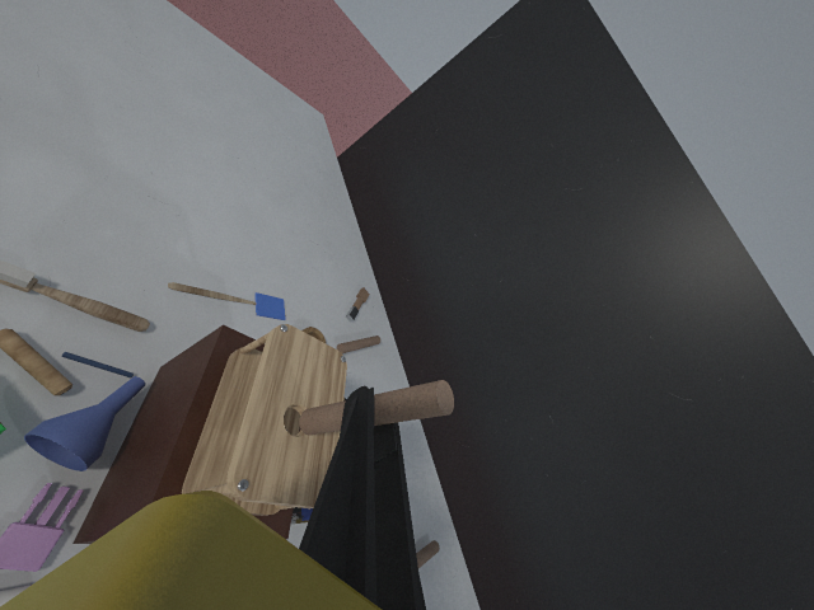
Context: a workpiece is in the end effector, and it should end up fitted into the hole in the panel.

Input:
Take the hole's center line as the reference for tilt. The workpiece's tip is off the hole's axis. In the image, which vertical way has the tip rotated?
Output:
Up
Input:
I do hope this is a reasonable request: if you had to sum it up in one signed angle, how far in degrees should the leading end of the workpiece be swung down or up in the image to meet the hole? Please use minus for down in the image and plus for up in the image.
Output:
-5°
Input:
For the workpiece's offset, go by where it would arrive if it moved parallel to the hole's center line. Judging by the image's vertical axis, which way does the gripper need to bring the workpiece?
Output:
Up
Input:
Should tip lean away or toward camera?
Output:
toward
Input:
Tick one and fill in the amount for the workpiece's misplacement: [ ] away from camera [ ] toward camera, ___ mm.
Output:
Away from camera, 2 mm
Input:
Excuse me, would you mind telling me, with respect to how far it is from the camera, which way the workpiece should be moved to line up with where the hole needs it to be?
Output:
Nearer the camera
